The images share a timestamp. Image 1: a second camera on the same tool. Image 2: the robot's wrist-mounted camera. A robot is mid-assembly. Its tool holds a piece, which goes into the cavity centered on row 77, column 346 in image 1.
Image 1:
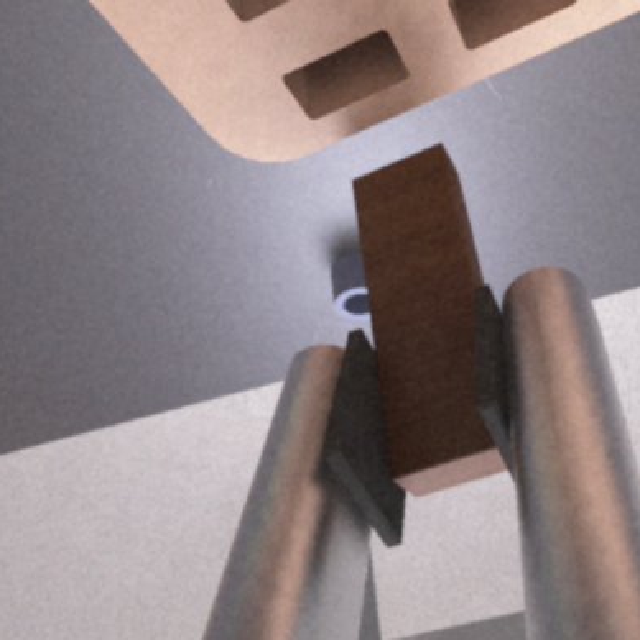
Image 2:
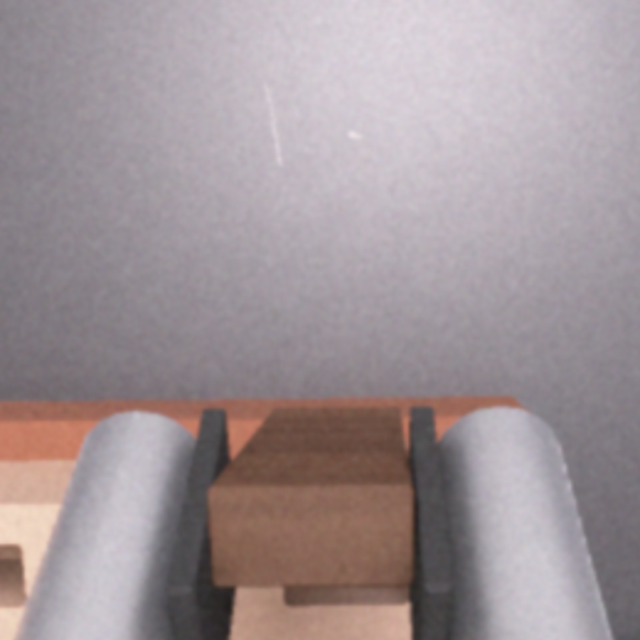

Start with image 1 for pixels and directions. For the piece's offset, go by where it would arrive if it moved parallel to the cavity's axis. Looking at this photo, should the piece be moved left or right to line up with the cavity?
It should be moved left.
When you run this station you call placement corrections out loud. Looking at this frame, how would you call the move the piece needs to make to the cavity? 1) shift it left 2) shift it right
1
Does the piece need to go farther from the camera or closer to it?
Closer to the camera, by 19 mm.
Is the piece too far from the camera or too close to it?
Too far from the camera, by 19 mm.
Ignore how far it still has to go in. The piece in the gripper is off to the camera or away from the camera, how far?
Away from the camera, 19 mm.
